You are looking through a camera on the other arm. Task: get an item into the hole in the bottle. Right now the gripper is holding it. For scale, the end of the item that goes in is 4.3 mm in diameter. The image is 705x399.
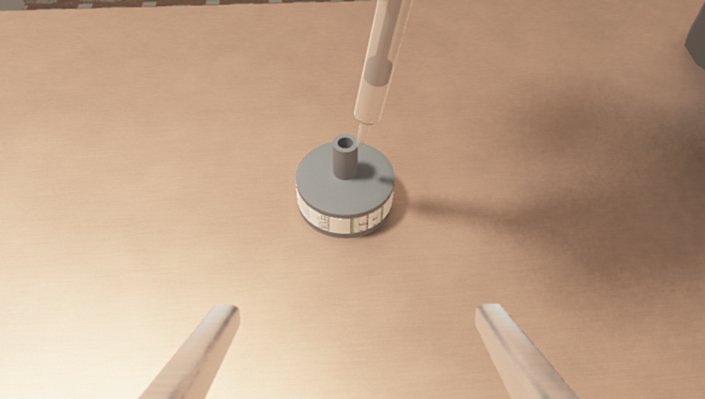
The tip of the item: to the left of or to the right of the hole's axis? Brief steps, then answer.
Tip at (359, 145), hole at (345, 142)
Gap along the axis ≈ 3.0 mm
Pushed straight in, it lands at (359, 150)
Its miss has a component of 14.7 px to the right
Scale that way ≈ 2.3 px/mm
Offset = 14.7 / 2.3 = 6.4 mm
Final answer: Right
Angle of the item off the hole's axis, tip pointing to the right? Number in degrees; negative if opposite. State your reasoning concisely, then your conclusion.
Tip at (359, 145)
50 mm back along its center line: (380, 59)
If it were straight, that would be at (363, 46)
The difference has a component of 17.5 px to the right
At about 2.82 px/mm, that's 17.5 / 2.82 = 6.2 mm
Its upper end leans asin(6.2 / 50) = 7° that way, so its tip points to the left
Final answer: -7
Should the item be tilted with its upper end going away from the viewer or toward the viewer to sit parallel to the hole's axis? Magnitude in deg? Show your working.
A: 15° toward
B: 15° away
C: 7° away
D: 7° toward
If it were straight, the item would be seen about 45° from end-on
It's seen about 38° from end-on
Its upper end leans 45 - 38 = 7° toward the viewer, so its tip points away from the viewer
Final answer: C
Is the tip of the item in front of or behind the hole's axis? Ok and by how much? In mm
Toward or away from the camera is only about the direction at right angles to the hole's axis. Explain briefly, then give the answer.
Tip at (359, 145), hole at (345, 142)
Gap along the axis ≈ 3.0 mm
Pushed straight in, it lands at (359, 150)
Its miss has a component of 7.3 px toward the viewer
Scale that way ≈ 1.64 px/mm
Offset = 7.3 / 1.64 = 4.5 mm
Final answer: In front, 4.5 mm
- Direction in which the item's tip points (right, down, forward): [-0.13, 0.52, 0.84]
